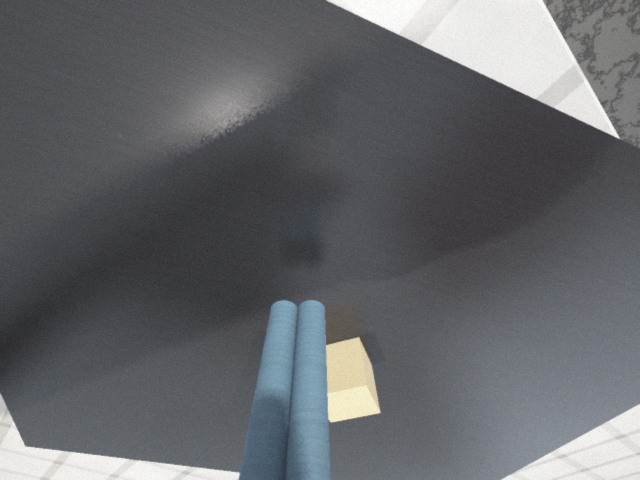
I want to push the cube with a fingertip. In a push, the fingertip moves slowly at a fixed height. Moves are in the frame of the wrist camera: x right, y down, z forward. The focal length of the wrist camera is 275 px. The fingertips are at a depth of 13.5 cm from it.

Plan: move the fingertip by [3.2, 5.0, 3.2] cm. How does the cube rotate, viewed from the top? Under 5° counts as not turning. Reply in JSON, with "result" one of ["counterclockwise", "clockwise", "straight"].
{"result": "clockwise"}

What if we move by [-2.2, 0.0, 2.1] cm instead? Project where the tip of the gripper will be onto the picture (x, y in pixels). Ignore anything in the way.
[262, 307]
